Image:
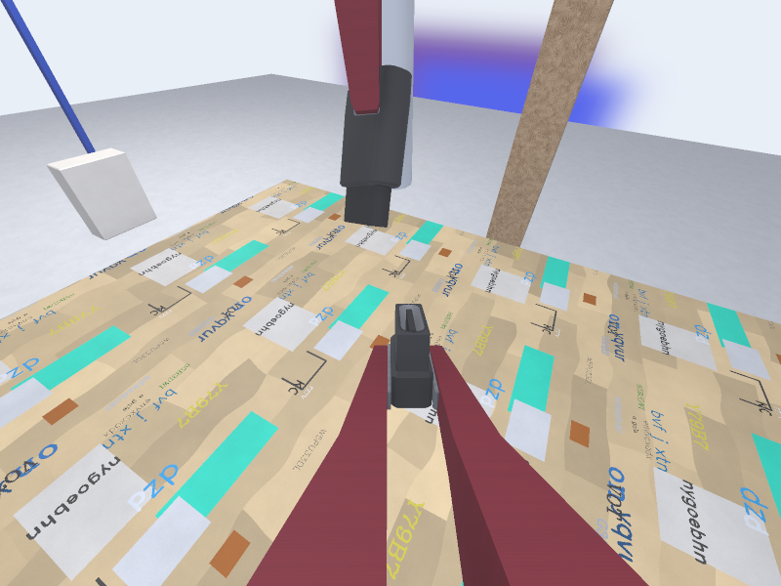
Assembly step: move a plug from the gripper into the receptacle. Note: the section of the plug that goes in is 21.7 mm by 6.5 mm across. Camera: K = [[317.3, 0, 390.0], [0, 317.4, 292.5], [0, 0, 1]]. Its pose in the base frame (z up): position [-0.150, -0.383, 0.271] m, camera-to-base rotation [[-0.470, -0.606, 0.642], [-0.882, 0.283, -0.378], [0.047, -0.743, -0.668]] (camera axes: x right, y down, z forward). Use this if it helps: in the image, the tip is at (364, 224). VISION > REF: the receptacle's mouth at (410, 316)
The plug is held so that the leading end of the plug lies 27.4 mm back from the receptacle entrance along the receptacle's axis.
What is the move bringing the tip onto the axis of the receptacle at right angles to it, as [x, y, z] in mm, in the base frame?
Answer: [-10.8, -10.4, 2.6]
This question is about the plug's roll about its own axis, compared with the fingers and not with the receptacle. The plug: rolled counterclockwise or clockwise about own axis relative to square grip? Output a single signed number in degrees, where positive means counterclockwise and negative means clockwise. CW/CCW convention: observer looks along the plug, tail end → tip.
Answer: 29
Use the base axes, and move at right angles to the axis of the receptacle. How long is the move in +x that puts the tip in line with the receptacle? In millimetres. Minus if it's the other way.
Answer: -10.8
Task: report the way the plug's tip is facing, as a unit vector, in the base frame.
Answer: [-0.39, 0.29, -0.87]
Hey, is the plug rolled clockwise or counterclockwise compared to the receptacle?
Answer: counterclockwise
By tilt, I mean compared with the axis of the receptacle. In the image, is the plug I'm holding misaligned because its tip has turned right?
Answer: No
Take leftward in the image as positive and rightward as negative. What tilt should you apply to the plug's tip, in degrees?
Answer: -6°
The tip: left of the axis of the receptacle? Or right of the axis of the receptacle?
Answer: left
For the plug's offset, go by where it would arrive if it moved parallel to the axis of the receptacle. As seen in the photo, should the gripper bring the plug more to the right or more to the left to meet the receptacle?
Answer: It should bring it more to the right.
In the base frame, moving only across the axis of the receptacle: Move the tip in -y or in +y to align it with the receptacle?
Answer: -y
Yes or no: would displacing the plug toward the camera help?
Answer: Yes
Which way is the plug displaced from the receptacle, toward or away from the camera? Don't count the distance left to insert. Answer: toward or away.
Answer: away
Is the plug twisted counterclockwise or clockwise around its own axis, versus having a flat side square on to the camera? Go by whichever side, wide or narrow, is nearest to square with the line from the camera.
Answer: counterclockwise
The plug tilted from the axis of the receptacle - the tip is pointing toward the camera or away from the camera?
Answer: toward
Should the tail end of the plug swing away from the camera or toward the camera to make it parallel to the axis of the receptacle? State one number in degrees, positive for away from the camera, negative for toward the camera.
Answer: -5
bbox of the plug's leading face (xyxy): [344, 221, 387, 227]
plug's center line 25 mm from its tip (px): (372, 133)
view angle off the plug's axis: 89°
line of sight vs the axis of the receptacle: 68°
